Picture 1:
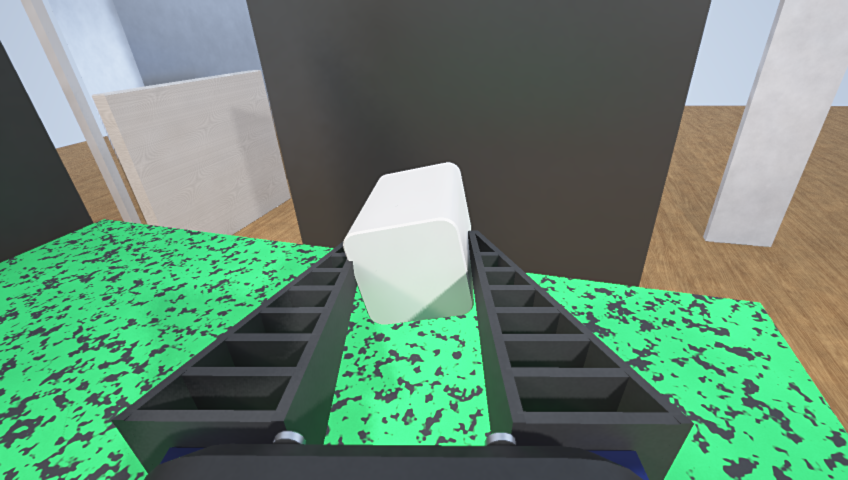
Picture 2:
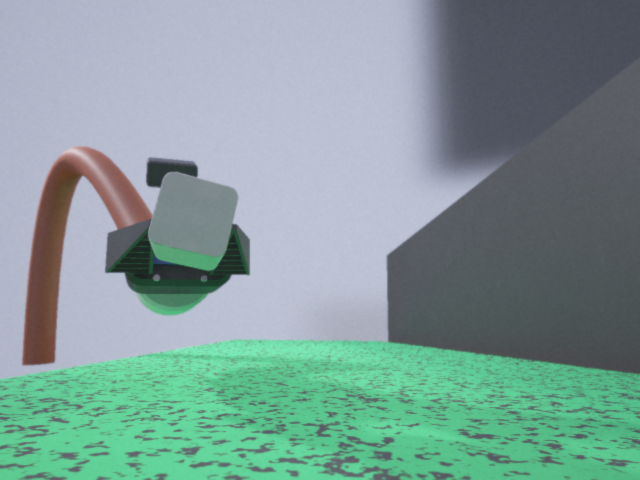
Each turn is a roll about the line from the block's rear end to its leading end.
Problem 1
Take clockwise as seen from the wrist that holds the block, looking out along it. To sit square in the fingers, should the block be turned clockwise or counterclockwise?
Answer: Clockwise
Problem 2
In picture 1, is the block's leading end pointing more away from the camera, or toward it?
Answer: Away
